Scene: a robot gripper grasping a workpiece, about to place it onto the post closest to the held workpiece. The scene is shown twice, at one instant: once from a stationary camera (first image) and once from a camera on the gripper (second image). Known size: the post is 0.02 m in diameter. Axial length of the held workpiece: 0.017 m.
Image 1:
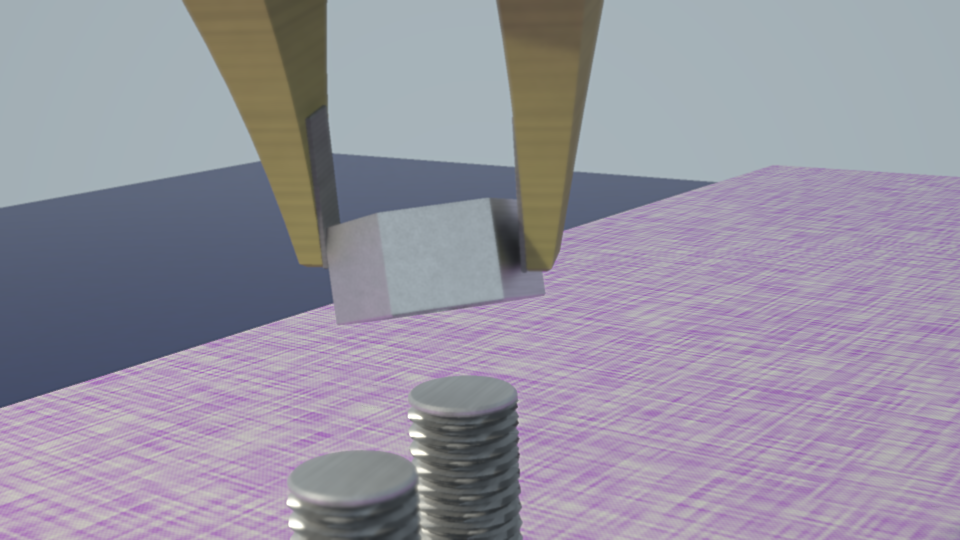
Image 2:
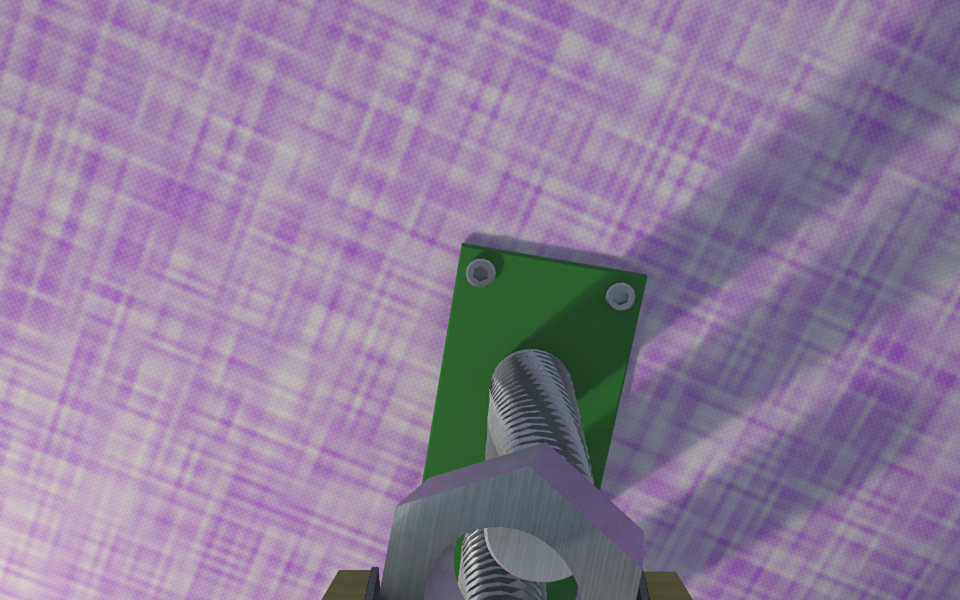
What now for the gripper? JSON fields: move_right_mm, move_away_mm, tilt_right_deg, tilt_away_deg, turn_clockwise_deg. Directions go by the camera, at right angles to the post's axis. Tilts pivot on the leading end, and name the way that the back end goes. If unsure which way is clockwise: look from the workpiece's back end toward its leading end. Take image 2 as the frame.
{"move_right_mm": 3.6, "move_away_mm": 2.6, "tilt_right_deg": 9, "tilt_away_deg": 14, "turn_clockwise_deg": 0}
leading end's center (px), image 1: x=442, y=310
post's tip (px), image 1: x=462, y=391
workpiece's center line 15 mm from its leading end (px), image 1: x=429, y=225
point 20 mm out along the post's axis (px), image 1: x=458, y=280
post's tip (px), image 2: x=543, y=531
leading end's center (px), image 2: x=521, y=564
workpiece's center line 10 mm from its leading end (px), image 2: x=510, y=588
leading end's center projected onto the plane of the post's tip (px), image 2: x=520, y=518
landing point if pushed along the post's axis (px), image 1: x=445, y=386

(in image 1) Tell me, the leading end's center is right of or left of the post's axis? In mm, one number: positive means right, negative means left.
-3.0
